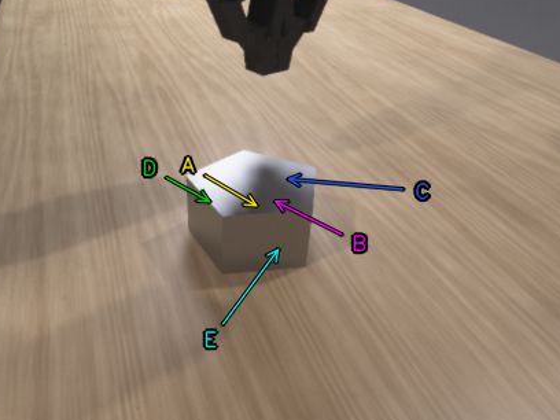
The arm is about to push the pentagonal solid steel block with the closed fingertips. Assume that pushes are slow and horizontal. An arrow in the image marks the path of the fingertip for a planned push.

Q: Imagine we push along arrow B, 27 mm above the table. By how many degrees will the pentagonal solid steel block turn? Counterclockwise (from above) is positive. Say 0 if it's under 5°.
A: 0
